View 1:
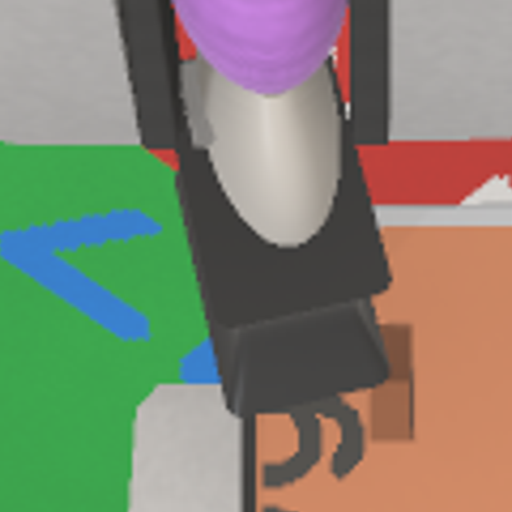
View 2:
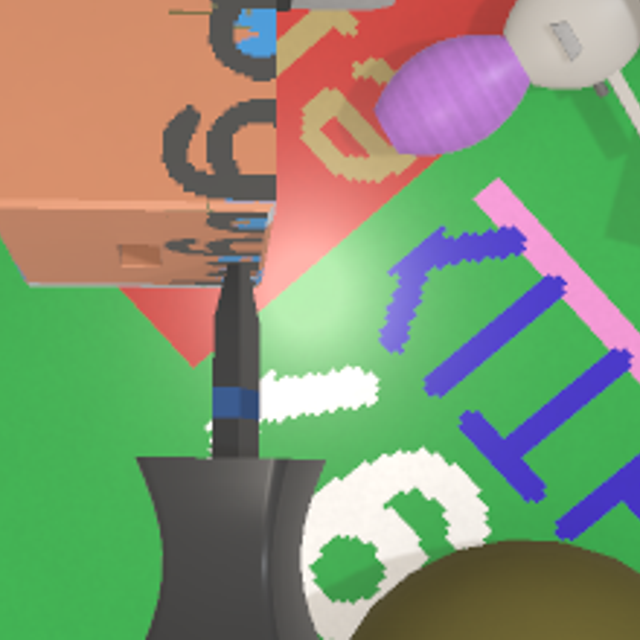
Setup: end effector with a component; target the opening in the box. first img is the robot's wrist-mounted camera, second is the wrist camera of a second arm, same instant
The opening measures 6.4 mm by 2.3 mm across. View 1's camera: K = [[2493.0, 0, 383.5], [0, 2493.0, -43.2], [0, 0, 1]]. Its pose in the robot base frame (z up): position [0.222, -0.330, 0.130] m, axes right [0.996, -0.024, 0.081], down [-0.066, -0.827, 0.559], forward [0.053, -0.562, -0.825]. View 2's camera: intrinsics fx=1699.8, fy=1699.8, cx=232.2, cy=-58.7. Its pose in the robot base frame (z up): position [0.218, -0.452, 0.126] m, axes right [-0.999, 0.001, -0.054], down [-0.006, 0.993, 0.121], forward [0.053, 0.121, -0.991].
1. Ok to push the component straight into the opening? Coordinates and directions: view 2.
No. Tilt the component's tail end 4 degrees towards the camera, pivoting on its tip. Roll it 13 degrees clockwise, as seen from its tail end. Move the component 5.6 mm left and 1.3 mm towards the camera. Then guide it straight in.
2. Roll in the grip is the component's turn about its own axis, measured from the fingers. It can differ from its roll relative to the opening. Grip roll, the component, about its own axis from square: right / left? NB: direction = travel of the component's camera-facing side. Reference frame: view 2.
Left
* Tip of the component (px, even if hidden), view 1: (286, 355)
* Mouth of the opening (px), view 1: (391, 379)
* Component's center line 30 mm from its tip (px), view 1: (265, 83)
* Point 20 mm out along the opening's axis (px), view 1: (393, 245)
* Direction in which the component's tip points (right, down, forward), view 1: [0.00, 0.53, 0.85]
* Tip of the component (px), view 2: (238, 266)
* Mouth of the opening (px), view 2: (139, 256)
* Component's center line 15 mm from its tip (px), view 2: (234, 544)
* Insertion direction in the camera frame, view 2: [0.01, -0.93, 0.37]
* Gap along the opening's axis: 0.2 mm
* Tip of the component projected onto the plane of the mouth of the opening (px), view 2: (238, 262)
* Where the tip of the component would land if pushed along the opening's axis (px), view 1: (286, 357)
